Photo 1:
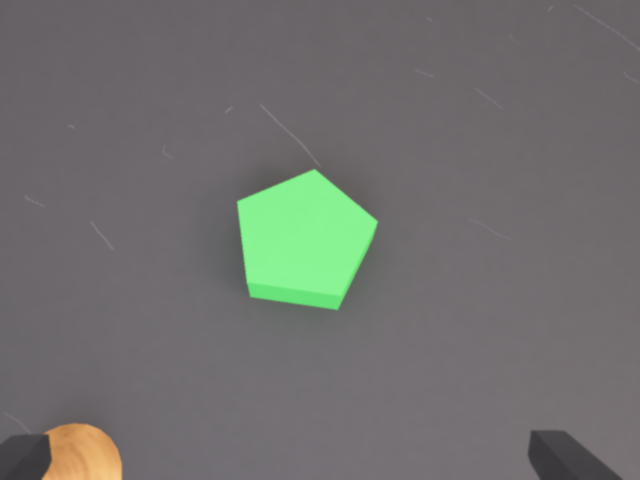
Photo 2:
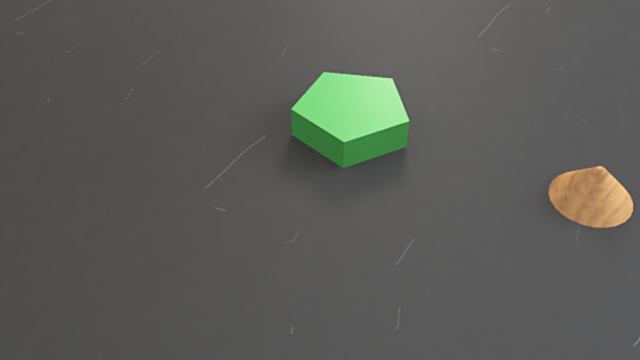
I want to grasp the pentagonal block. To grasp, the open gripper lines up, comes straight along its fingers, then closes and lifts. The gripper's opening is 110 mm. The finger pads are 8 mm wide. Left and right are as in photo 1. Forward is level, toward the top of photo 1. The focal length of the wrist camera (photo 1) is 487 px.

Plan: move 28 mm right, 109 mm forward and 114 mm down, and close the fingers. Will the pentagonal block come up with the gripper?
No.

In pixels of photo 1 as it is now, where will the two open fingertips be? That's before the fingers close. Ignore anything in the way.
[249, 239] and [452, 241]

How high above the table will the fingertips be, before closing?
15 mm
